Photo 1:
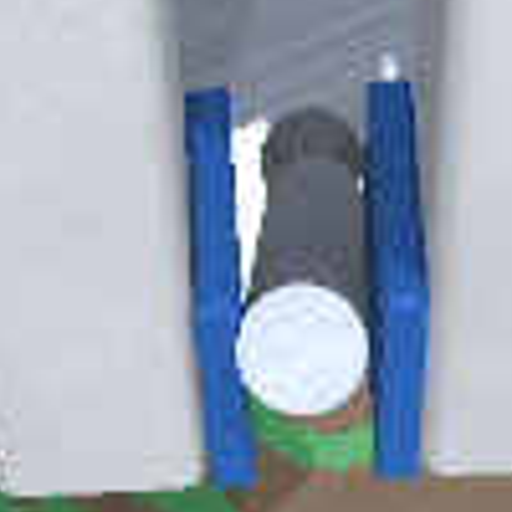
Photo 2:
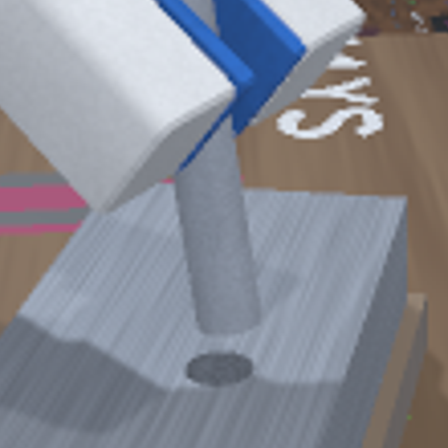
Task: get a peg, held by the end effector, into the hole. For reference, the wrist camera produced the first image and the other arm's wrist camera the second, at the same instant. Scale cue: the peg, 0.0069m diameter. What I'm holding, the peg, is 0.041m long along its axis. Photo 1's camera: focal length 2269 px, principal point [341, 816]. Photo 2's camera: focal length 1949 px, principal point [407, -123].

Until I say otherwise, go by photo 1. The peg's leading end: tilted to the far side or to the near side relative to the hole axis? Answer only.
far side
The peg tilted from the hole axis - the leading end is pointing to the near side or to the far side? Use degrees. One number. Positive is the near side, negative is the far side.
-7.1
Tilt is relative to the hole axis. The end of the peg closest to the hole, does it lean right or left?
It leans right.
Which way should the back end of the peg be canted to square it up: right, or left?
It should be canted right.
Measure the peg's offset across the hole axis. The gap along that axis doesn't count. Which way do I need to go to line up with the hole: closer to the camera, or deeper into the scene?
Closer to the camera.
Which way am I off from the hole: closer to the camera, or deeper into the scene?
Deeper into the scene.
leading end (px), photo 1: [314, 207]
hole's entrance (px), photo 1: [311, 161]
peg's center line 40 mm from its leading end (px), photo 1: [302, 346]
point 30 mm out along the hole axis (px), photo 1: [327, 305]
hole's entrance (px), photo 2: [219, 368]
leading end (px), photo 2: [229, 321]
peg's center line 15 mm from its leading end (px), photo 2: [208, 189]
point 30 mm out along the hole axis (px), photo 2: [212, 104]
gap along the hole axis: 5.9 mm
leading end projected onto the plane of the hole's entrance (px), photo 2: [231, 371]
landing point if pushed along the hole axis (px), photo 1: [312, 182]
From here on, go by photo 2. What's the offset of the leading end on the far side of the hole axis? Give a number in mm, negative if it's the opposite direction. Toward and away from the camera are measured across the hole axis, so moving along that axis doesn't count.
-0.8
